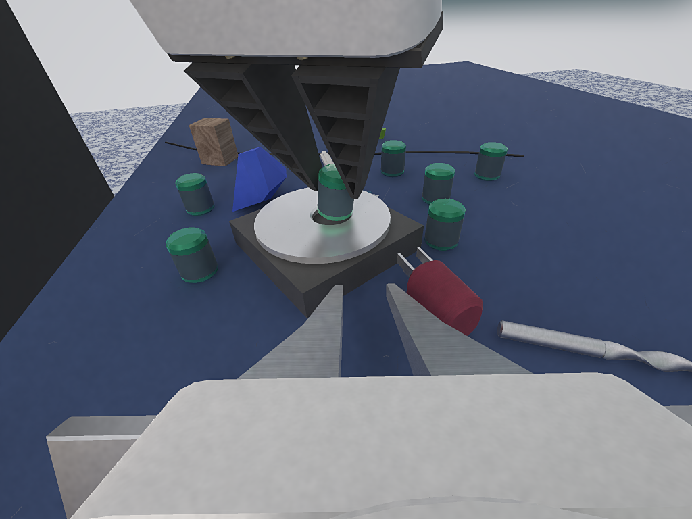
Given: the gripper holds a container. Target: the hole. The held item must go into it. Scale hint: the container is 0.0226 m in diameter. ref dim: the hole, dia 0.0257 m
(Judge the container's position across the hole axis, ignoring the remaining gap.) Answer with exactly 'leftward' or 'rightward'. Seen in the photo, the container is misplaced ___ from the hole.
rightward
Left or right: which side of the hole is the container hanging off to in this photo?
right
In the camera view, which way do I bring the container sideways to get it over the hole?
To the left
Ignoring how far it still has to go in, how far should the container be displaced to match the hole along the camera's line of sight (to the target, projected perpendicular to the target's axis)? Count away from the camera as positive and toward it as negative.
+4 mm
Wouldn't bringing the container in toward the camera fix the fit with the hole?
No
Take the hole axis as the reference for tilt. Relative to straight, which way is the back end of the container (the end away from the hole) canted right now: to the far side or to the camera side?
Camera side
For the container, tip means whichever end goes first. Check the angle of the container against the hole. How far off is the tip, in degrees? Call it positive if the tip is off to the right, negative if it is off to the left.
-7°
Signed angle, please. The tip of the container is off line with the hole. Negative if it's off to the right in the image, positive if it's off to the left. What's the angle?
7°
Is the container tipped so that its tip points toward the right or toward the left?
Its tip points toward the left.
